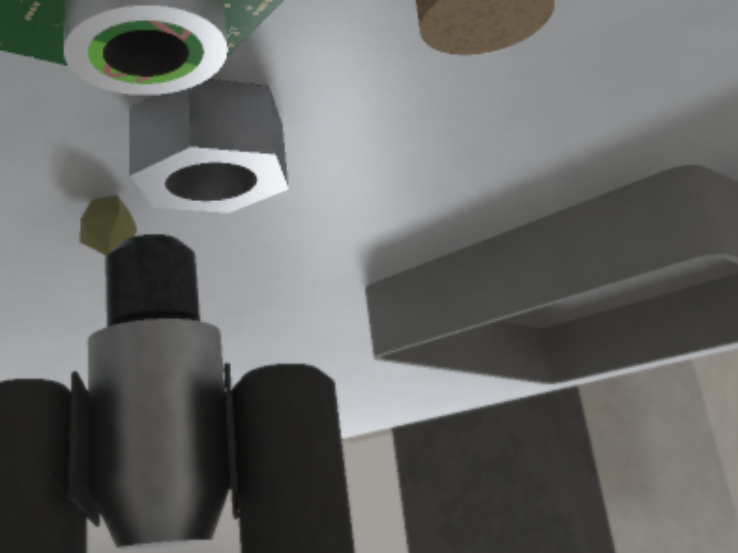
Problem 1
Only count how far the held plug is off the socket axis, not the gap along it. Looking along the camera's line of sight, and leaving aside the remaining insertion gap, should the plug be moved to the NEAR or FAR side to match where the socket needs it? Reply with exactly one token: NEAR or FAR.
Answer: NEAR

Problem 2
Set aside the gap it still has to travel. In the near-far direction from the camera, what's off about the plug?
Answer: It's too far from the camera.

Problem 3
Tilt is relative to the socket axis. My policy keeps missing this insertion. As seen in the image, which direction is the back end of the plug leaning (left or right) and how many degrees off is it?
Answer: Right, 2 degrees

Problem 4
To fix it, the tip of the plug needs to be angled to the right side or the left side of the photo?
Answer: It needs to be angled to the right side.

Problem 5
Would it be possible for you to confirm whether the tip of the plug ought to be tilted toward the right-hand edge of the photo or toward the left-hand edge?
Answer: It ought to be tilted toward the right-hand edge.
